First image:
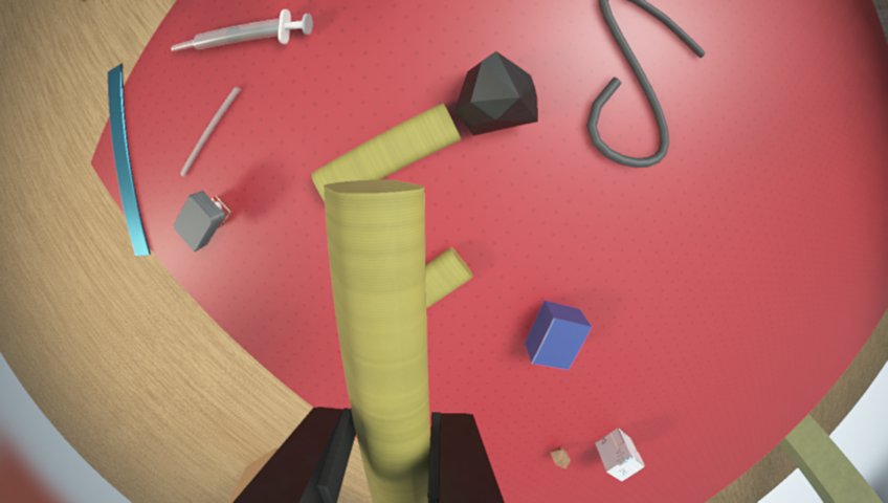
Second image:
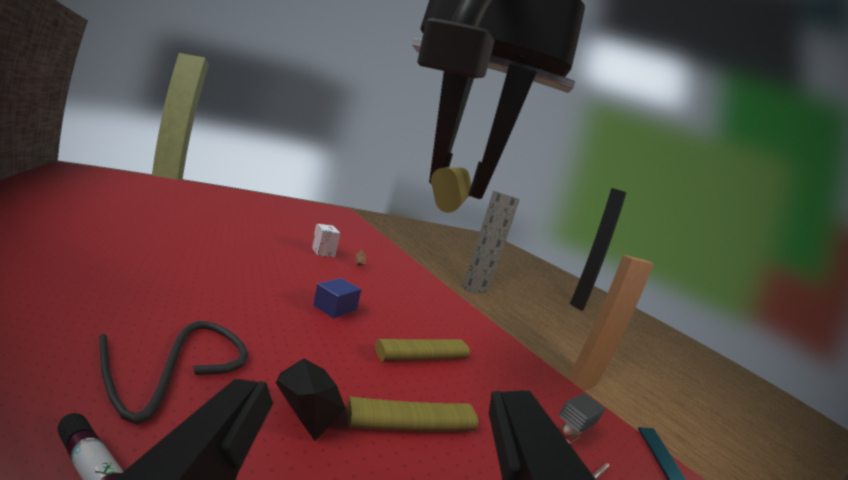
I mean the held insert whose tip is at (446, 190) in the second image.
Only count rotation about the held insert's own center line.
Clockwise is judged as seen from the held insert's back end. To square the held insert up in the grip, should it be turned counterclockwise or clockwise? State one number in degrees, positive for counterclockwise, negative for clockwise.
+28

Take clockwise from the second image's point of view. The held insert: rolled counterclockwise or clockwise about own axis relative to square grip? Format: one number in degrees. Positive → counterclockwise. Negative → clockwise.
+28
